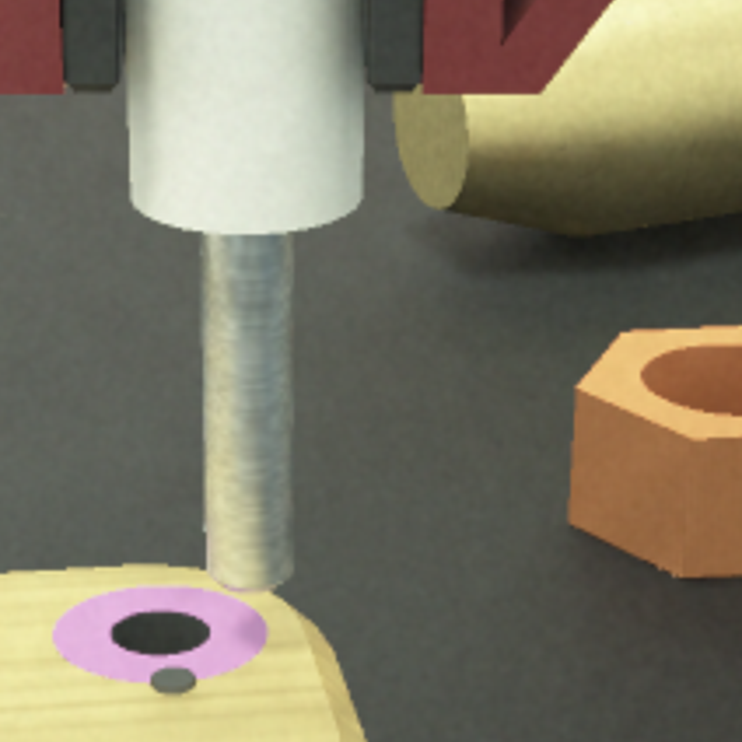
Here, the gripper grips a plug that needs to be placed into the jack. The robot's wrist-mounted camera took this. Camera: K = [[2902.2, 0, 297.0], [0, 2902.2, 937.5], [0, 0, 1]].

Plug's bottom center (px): (250, 580)
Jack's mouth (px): (160, 633)
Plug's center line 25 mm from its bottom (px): (244, 26)
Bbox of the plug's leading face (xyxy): [219, 566, 280, 593]
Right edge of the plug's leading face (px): (280, 579)
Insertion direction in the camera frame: [0.00, 0.84, 0.54]
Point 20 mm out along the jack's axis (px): (150, 216)
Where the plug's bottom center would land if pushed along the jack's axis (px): (250, 651)
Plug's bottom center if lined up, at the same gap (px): (158, 562)
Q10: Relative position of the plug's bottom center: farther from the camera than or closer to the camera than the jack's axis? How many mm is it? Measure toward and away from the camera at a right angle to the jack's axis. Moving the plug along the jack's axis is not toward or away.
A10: Closer, 2.0 mm
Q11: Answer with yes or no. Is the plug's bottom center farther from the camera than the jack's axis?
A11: No
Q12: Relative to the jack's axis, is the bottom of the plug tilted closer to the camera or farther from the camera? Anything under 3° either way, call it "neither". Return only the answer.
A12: neither
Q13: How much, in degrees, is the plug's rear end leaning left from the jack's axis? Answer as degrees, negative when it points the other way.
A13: 0.3
